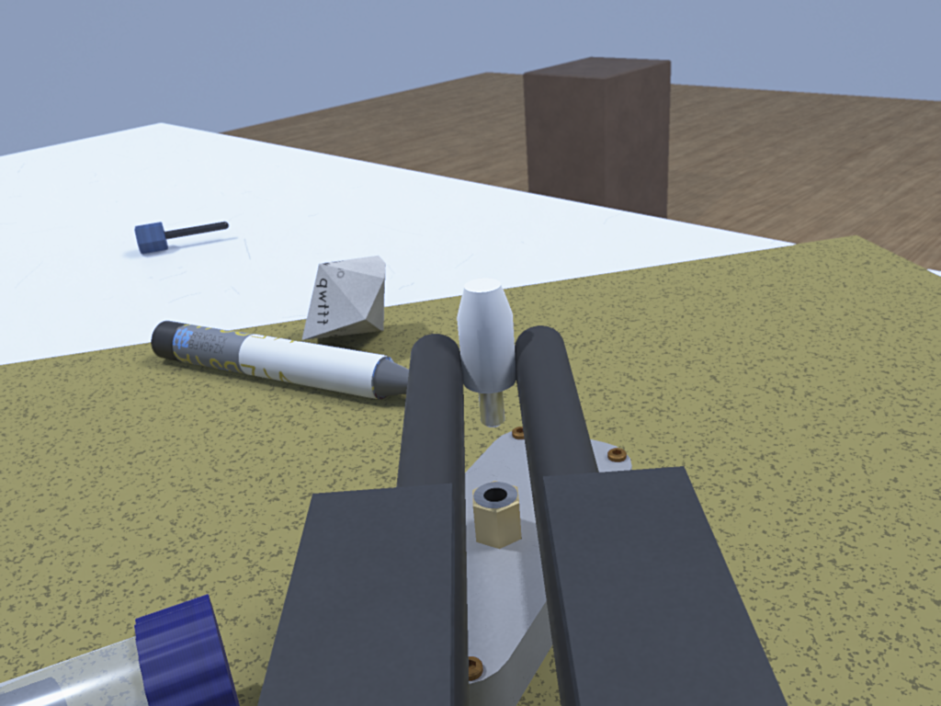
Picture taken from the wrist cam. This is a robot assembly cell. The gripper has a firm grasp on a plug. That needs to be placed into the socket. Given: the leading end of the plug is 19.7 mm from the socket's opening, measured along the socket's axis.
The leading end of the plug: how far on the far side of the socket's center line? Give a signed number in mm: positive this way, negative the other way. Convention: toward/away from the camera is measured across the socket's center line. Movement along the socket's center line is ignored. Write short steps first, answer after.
Leading end at [493, 423], socket at [495, 494]
Gap along the axis ≈ 19.7 mm
Pushed straight in, it lands at [498, 494]
Its miss has a component of 0.4 px further from the camera
Scale that way ≈ 2.54 px/mm
Offset = 0.4 / 2.54 = 0.2 mm
Answer: 0.2
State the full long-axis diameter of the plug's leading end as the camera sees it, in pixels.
17
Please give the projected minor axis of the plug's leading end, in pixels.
9
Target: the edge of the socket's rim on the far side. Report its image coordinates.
[494, 487]
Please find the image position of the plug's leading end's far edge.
[492, 418]
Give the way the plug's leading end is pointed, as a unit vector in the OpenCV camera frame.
[0.08, 0.89, 0.45]
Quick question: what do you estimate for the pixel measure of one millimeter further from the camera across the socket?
2.5
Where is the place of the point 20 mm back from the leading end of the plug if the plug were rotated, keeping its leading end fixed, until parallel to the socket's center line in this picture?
[486, 343]
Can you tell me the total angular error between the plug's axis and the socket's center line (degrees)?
0
